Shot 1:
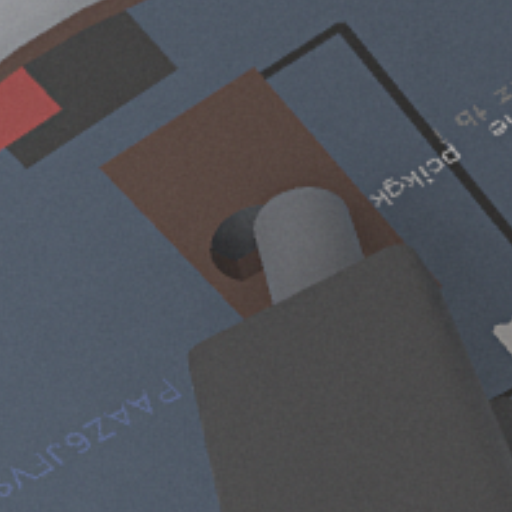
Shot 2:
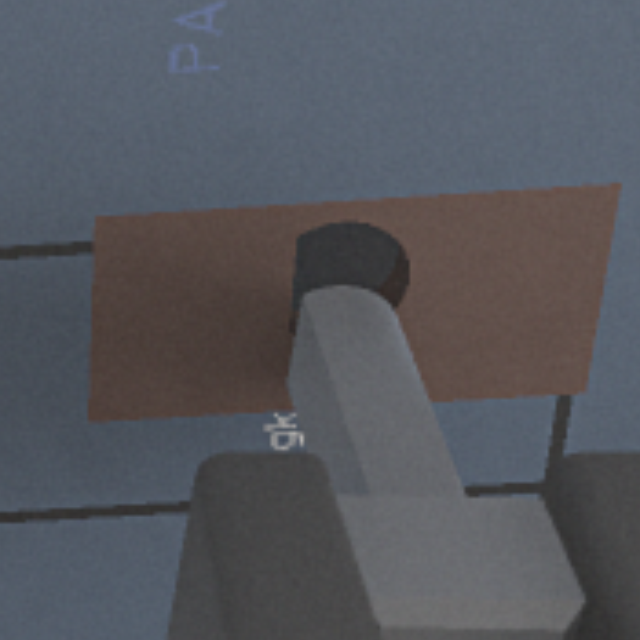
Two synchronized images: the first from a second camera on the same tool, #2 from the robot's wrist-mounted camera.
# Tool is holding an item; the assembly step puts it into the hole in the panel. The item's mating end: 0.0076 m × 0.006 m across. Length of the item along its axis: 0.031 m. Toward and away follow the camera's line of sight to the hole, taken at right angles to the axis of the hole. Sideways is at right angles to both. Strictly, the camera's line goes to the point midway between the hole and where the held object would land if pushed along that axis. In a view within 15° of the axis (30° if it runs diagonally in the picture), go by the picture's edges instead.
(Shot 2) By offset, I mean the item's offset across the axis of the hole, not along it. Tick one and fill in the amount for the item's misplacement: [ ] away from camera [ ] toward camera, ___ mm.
Away from camera, 3.5 mm
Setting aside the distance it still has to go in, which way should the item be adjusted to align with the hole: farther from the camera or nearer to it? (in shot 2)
Nearer
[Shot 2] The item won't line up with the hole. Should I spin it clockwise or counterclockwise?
Spin it 5° counterclockwise.
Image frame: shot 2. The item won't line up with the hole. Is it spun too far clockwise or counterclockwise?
It's spun 5° too far clockwise.
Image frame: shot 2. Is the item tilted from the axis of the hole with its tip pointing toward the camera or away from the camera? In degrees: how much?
Away, 1°
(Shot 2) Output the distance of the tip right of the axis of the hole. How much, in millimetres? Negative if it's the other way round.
-1.3
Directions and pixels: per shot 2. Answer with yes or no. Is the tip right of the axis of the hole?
No
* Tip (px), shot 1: (300, 222)
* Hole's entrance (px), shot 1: (260, 243)
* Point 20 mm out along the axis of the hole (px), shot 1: (309, 406)
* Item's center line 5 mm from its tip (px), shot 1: (312, 260)
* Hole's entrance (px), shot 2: (336, 282)
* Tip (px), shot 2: (331, 338)
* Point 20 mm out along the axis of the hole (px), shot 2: (418, 502)
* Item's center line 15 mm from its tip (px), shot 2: (386, 496)
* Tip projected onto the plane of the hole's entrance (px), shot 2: (330, 336)
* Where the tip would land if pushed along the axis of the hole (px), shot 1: (300, 220)
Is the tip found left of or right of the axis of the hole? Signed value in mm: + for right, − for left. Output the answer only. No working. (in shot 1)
3.6
